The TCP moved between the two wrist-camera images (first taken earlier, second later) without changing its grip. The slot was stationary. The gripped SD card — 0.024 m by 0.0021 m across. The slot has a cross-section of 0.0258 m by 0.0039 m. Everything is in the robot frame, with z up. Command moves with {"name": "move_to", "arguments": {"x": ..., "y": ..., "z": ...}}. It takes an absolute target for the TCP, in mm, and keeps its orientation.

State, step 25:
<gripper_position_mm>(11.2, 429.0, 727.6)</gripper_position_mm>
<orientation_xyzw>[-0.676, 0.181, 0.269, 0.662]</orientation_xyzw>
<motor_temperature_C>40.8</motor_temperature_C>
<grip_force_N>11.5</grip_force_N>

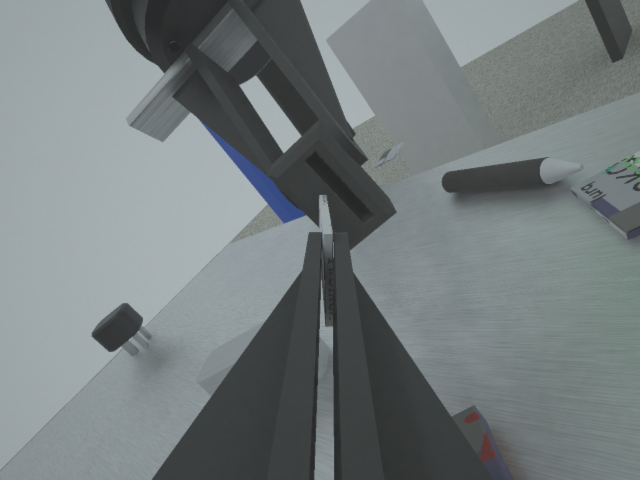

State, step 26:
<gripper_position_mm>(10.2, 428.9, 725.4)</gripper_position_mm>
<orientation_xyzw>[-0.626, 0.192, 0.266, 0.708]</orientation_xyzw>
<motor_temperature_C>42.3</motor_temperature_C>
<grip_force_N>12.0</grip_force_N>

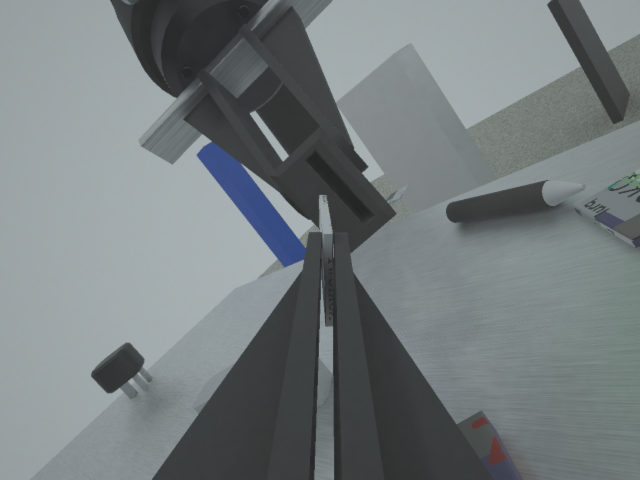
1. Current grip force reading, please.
12.0 N
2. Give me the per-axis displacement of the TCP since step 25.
(-1.0, -0.1, -2.2)
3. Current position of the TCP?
(10.2, 428.9, 725.4)
